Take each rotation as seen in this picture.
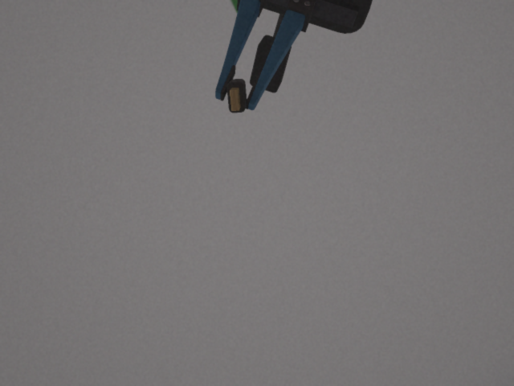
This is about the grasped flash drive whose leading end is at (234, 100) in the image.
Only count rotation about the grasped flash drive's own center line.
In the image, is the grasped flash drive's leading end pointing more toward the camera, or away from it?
toward
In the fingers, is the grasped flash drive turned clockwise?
no
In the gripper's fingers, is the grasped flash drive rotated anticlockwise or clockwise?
anticlockwise
